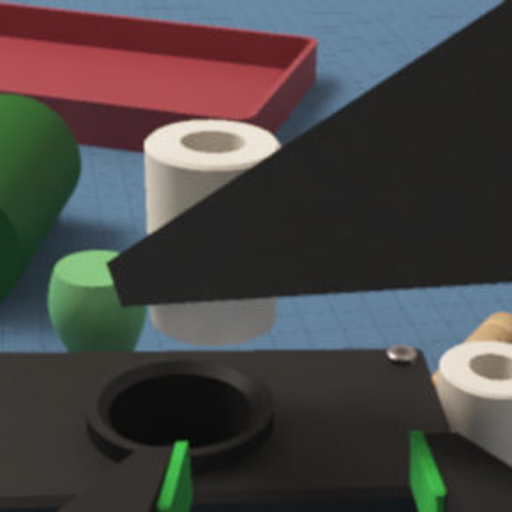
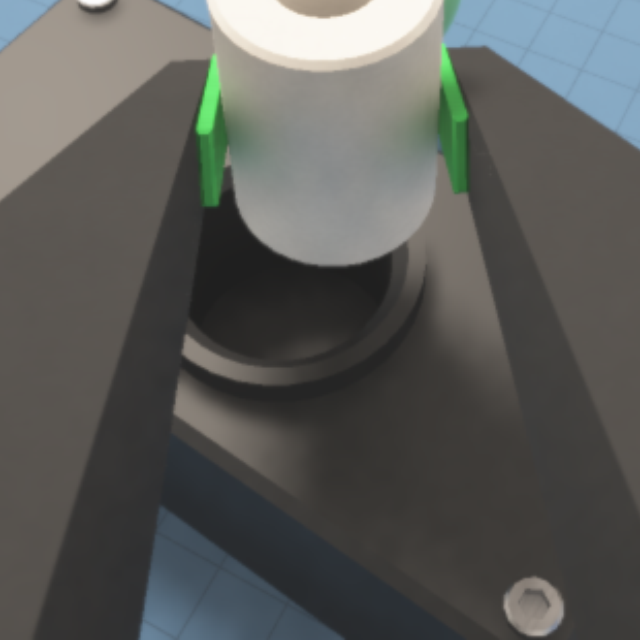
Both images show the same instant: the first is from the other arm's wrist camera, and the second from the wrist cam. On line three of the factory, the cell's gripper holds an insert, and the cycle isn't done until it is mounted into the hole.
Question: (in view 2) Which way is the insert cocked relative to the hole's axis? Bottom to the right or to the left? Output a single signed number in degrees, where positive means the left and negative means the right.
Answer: 0
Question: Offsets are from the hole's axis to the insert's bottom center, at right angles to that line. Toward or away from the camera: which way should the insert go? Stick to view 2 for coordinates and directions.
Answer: Away from the camera
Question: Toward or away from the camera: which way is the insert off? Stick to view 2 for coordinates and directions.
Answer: Toward the camera
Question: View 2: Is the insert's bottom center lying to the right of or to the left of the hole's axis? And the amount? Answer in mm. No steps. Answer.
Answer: 6.3 mm right
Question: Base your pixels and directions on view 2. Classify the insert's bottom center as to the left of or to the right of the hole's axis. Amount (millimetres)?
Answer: 6.3 mm right
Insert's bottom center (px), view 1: x=213, y=315
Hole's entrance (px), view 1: x=180, y=402
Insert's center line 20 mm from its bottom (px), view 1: x=213, y=205
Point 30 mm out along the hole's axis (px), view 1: x=177, y=245
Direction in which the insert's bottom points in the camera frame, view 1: [-0.05, 0.84, 0.54]
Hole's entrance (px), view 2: x=282, y=253
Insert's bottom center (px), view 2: x=335, y=179
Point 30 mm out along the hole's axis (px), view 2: x=265, y=85
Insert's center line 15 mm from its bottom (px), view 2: x=330, y=88
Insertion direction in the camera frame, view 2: [0.01, 0.68, 0.73]
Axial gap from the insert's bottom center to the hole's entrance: 15.8 mm
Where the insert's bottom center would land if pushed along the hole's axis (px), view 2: x=339, y=261
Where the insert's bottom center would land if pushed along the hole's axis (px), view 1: x=214, y=393
